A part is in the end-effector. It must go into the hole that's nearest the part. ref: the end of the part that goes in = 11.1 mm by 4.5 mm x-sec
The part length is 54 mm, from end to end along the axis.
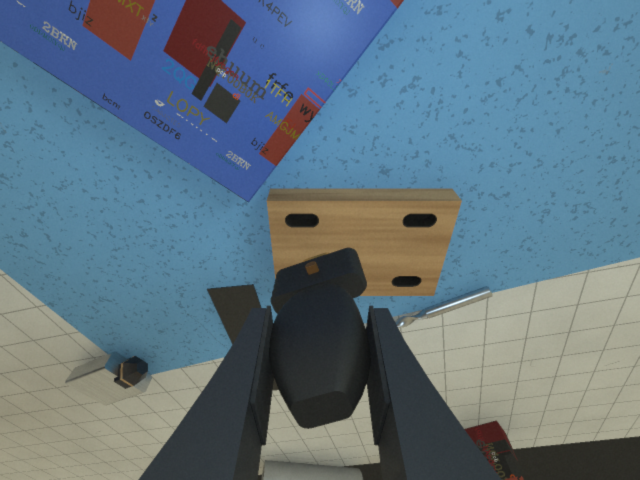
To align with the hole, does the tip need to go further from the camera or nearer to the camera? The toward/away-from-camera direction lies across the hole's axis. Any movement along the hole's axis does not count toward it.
Nearer
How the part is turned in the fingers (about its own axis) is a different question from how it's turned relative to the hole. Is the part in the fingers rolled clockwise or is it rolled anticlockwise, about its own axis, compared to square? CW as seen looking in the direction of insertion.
Anticlockwise
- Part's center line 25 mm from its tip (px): [318, 306]
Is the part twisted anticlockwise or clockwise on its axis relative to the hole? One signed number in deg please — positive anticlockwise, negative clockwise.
19
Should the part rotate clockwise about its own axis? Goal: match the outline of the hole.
Yes
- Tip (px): [317, 261]
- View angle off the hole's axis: 32°
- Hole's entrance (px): [302, 220]
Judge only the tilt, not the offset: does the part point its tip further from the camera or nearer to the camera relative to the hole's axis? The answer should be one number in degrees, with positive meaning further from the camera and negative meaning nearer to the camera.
14
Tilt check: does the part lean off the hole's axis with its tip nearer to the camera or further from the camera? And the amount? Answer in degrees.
14° further
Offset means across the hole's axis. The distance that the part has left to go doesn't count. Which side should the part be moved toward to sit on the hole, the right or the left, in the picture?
left
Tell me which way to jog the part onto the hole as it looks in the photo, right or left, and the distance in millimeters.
Left, 6.0 millimeters
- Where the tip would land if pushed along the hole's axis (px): [317, 224]
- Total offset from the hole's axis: 6.1 mm
